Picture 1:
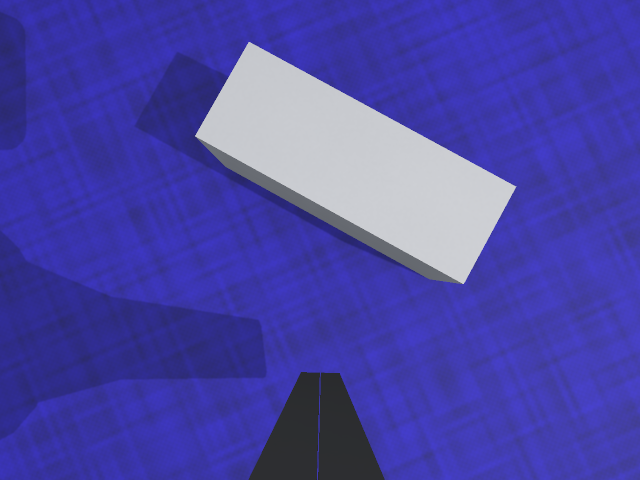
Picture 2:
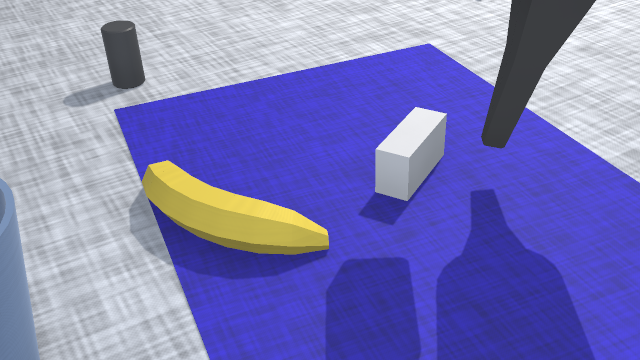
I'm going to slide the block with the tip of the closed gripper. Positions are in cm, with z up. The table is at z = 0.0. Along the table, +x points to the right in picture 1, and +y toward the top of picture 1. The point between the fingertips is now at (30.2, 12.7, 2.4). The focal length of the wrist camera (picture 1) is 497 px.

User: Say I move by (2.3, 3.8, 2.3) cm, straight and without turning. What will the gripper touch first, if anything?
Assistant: Nothing

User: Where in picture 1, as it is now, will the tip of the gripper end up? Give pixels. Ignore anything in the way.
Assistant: (458, 205)

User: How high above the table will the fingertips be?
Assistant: 4.7 cm

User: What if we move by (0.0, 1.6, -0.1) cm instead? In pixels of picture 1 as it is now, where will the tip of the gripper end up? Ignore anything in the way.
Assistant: (319, 323)

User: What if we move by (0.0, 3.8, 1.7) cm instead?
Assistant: (318, 209)

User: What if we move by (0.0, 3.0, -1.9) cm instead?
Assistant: (320, 256)
